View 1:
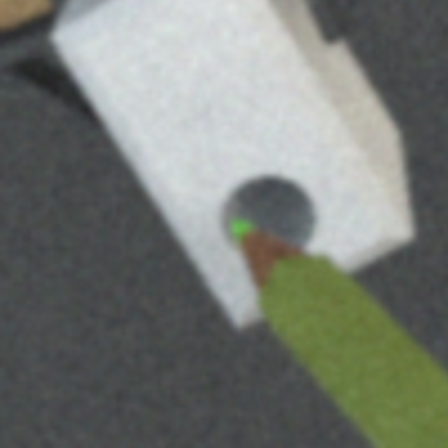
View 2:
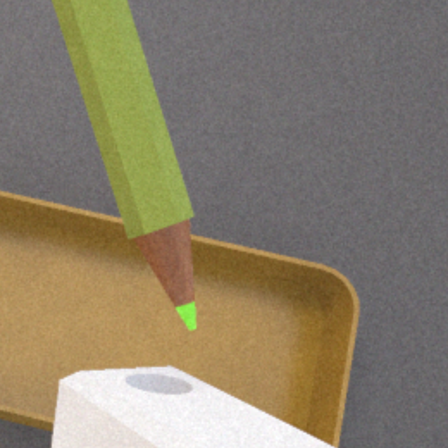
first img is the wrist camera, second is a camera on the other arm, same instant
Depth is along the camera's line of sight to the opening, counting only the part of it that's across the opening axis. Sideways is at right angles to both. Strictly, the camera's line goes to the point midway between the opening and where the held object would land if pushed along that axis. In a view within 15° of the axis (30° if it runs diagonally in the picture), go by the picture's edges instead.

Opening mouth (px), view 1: (268, 220)
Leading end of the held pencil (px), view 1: (236, 224)
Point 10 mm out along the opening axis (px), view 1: (266, 263)
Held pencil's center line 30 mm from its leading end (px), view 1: (412, 413)
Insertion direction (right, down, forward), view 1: [0.20, -0.38, 0.90]
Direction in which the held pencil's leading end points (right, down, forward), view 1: [-0.22, -0.45, 0.87]
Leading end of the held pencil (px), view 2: (192, 329)
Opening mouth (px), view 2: (158, 383)
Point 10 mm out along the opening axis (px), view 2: (172, 304)
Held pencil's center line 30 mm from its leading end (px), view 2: (113, 78)
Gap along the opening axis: 8 mm
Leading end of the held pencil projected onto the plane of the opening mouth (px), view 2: (180, 392)
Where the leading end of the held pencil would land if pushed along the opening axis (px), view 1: (240, 192)
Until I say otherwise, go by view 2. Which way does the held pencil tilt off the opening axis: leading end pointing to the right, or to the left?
Right
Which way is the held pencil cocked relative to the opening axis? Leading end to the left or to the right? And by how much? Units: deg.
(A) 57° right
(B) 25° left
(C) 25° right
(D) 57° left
C
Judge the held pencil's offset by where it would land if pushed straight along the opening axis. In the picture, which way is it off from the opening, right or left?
right
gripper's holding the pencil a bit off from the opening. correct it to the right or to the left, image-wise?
to the left
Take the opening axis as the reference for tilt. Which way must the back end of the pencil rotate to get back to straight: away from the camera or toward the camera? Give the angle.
Toward the camera, 4°
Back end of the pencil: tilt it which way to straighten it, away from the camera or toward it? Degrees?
Toward the camera, 4°
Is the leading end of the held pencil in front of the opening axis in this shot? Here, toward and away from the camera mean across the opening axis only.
Yes
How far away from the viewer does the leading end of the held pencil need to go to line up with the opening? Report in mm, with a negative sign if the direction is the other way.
2
